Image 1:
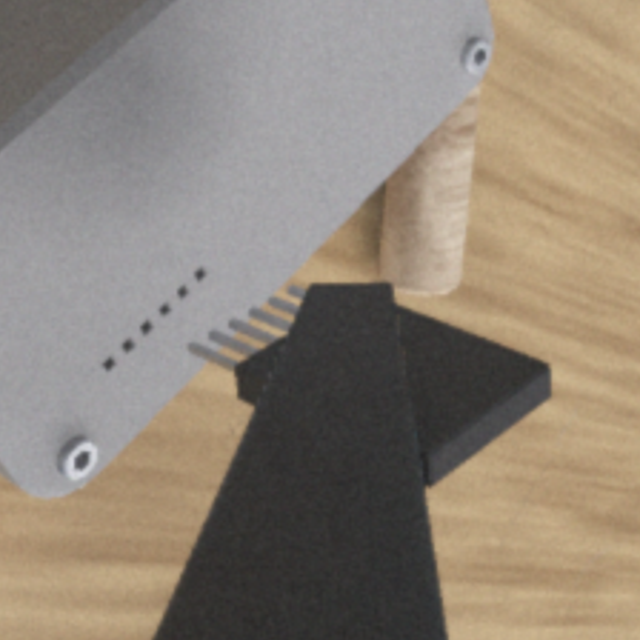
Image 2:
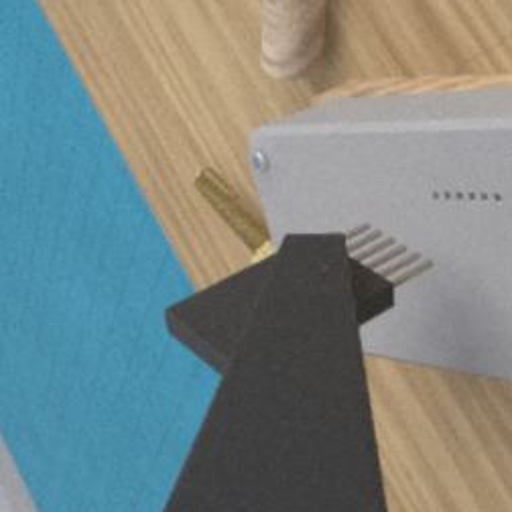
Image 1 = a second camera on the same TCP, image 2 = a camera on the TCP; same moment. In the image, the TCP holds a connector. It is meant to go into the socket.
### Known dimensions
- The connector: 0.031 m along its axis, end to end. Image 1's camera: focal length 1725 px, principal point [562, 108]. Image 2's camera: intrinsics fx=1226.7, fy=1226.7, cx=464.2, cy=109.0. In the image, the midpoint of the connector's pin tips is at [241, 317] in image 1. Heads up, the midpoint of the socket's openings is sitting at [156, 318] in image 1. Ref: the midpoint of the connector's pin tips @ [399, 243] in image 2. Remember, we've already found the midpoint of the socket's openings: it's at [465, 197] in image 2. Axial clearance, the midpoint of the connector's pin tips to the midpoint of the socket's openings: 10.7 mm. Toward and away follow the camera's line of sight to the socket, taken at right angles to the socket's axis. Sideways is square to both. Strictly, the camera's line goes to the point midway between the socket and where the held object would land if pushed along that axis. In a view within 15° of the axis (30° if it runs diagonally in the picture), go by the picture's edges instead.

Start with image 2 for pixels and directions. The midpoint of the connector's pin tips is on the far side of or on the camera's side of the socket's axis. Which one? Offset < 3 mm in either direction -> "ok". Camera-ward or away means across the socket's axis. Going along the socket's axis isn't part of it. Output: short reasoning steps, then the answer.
Image 2: tip at [399, 243], socket at [465, 197]
Image 1: tip at [241, 317], socket at [156, 318]
Let g be the gap along the axis, d the offset away from image 2's camera, and s the offset downward in image 2
s ≈ 1.5 mm
In image 2 it looks 10.7 mm out along the axis: 0.79 g + 0.62 d = 10.7
In image 1 it looks -3.8 mm across the axis (down is positive): -1.0 d - 0.06 s = -3.8
Solving: g = 10.6 mm, d = 3.7 mm
Answer: Far side
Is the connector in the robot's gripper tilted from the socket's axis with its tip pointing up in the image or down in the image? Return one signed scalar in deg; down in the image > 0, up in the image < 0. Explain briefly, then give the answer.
Tip at [399, 243]
30 mm back along its center line: [209, 346]
If it were straight, that would be at [211, 338]
The difference has a component of 6.4 px down in the image
At about 8.45 px/mm, that's 6.4 / 8.45 = 0.8 mm
Its tail end leans asin(0.8 / 30) = 2° that way, so its tip points up in the image
Answer: -2
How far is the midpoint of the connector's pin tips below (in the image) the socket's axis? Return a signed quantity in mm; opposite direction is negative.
1.5
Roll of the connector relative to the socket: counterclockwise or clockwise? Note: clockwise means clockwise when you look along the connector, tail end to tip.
Clockwise
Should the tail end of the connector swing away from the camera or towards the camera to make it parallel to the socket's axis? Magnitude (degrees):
Towards, 3°
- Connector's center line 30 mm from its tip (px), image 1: [483, 420]
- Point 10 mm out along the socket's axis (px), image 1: [224, 354]
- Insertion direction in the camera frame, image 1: [-0.78, -0.28, 0.56]
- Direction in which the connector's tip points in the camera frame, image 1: [-0.79, -0.22, 0.57]
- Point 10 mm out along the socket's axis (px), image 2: [412, 224]
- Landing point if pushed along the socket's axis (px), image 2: [455, 214]
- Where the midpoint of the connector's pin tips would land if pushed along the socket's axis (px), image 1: [168, 279]
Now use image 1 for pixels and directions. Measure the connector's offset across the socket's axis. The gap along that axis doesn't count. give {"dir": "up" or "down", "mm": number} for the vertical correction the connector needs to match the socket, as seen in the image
{"dir": "down", "mm": 3.8}
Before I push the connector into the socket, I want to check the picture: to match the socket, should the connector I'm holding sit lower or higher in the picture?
lower
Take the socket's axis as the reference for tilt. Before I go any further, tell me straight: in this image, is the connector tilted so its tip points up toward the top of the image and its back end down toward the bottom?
No
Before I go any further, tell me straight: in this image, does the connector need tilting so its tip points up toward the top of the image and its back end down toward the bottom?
Yes
